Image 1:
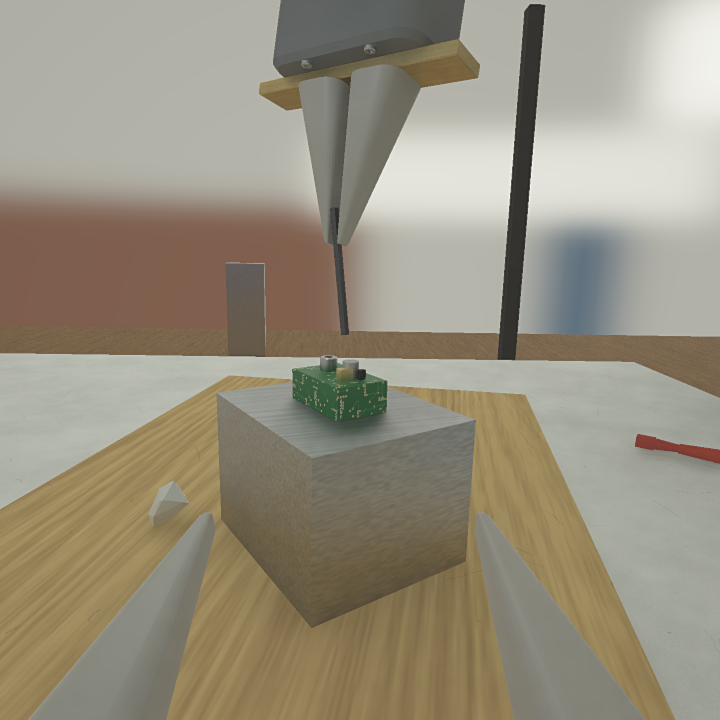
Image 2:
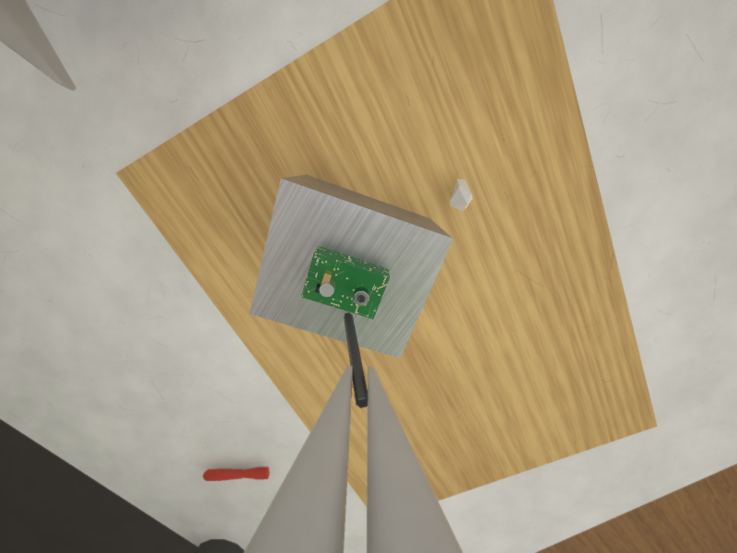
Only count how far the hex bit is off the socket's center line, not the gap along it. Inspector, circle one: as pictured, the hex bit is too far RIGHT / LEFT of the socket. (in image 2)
Left
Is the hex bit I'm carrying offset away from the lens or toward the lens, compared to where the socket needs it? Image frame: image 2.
It's offset away from the lens.
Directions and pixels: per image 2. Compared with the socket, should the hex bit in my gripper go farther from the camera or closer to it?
It should go closer to the camera.
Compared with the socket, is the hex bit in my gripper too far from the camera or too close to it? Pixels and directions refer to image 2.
It's too far from the camera.
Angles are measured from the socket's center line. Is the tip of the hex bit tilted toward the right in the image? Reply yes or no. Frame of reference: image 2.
no
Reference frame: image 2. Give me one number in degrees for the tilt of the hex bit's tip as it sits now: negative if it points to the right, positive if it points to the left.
+8.2°
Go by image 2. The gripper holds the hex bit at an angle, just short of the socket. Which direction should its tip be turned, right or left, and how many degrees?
Right, 8.2 degrees
